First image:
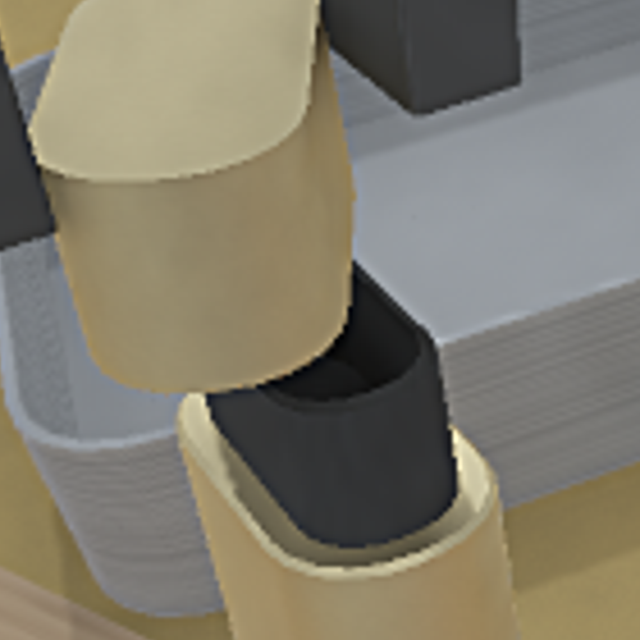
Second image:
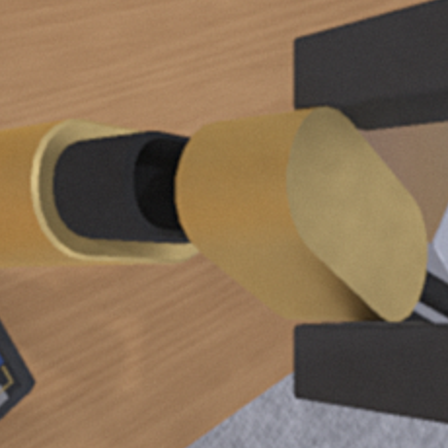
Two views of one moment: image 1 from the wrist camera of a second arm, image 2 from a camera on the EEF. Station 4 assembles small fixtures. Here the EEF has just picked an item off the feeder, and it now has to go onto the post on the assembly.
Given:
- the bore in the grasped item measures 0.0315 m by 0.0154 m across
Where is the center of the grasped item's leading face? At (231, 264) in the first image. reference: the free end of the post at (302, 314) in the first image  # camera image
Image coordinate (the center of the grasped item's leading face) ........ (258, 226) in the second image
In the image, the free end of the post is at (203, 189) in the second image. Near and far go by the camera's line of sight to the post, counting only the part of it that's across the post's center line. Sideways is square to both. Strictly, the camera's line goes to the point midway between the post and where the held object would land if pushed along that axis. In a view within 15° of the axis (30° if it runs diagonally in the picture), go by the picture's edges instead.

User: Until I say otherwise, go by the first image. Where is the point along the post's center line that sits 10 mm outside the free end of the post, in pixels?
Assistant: (279, 207)
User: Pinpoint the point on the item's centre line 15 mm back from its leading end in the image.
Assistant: (188, 87)
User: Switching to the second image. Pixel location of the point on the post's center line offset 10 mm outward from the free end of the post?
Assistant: (259, 184)
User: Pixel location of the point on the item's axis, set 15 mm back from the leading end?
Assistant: (351, 221)
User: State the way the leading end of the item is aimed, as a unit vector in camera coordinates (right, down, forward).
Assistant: [-0.83, 0.00, 0.56]
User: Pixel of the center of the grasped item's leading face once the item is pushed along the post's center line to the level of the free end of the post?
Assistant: (214, 228)
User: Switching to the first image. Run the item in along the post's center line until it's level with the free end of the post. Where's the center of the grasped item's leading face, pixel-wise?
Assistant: (252, 350)
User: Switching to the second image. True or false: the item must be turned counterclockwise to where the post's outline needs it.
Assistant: True
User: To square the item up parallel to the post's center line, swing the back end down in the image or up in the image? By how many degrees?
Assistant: 0.0 deg
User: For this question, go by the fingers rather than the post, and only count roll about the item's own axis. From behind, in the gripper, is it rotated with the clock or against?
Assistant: with
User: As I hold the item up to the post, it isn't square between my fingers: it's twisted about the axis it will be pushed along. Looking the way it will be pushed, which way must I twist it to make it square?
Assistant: Counterclockwise
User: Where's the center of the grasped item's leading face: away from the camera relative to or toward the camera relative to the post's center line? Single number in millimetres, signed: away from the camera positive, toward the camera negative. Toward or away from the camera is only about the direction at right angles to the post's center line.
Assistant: +1.7
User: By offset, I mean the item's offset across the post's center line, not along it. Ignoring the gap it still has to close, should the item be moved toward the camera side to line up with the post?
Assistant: Yes
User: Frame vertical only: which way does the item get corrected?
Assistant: Toward the top
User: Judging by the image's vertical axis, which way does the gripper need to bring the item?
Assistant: Up
